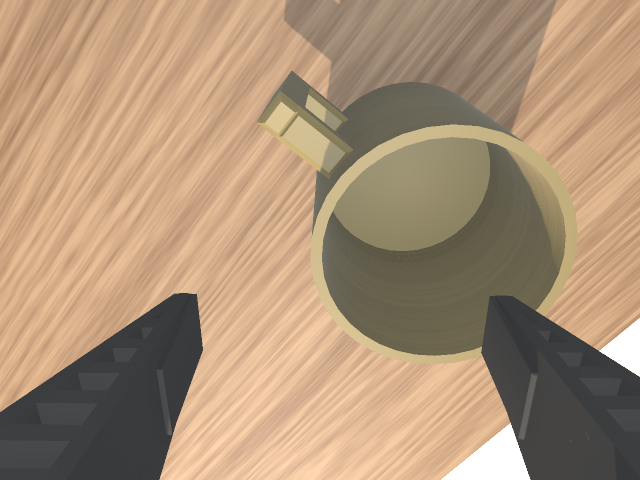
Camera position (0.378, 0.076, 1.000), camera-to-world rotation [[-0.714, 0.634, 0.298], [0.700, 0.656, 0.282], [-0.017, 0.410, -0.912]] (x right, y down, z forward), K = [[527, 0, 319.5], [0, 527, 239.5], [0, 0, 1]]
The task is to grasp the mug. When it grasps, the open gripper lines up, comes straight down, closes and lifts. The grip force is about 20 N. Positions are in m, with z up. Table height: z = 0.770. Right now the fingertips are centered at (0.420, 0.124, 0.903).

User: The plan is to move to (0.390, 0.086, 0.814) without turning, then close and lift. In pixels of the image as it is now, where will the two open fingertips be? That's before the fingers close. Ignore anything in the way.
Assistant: (231, 56) and (416, 56)

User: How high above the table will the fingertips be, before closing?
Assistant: 0.044 m

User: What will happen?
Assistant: A finger catches its edge, and pushes it aside.
